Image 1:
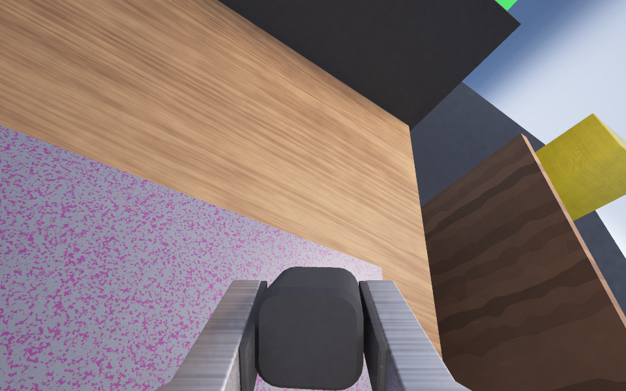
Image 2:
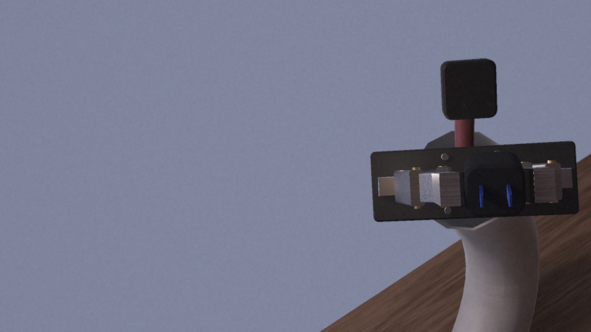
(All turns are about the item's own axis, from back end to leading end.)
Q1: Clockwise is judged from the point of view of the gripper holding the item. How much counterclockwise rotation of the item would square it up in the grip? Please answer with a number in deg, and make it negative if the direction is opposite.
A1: 0
